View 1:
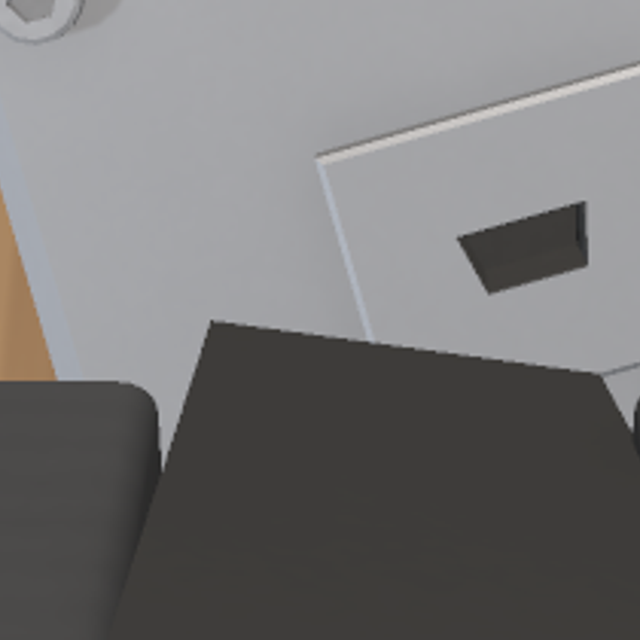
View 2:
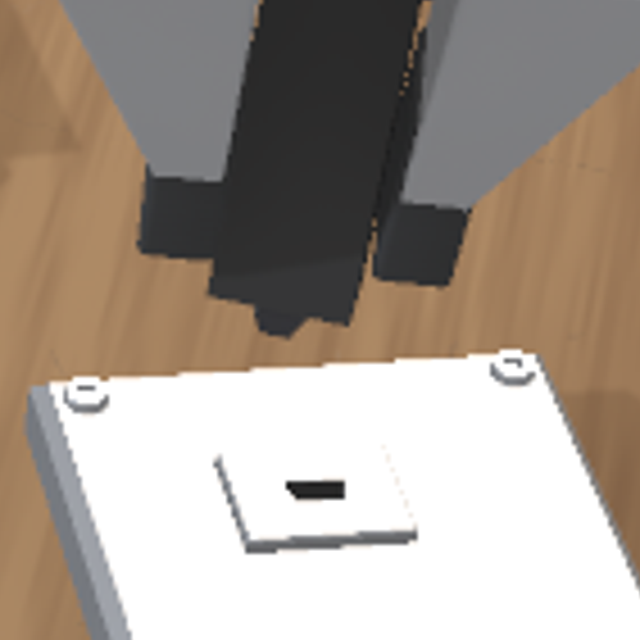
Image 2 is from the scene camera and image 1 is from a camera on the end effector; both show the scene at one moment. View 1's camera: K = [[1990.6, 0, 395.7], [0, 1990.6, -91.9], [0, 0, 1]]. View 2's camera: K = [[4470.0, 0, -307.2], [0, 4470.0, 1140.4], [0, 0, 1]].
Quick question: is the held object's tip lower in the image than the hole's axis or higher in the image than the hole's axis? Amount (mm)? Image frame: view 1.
Lower, 2.7 mm

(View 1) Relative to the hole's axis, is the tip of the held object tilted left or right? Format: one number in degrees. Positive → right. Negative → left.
-1

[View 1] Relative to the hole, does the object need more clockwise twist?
No.

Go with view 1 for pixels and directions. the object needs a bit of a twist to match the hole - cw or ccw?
ccw

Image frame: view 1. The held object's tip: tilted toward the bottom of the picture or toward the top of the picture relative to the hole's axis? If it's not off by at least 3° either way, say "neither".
neither

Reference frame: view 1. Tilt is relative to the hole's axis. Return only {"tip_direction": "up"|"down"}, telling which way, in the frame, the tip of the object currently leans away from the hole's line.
{"tip_direction": "down"}

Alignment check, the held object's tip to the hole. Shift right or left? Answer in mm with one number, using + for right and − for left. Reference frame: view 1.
+7.9

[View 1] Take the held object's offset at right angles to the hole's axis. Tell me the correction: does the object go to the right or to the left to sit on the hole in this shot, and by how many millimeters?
To the right, 7.9 millimeters
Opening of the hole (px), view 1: (529,249)
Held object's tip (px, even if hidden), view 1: (386,423)
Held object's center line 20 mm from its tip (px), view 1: (399,578)
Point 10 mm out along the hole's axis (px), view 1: (543,291)
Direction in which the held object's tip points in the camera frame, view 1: [-0.03, 0.00, 1.00]
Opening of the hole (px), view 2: (316,490)
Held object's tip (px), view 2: (276,331)
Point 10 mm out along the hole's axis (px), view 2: (329,421)
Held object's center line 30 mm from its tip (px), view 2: (322,98)
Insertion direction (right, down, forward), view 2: [-0.04, 0.67, 0.74]
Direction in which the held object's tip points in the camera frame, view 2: [-0.07, 0.69, 0.72]
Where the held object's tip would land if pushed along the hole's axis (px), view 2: (247,497)
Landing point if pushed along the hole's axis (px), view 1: (387,297)
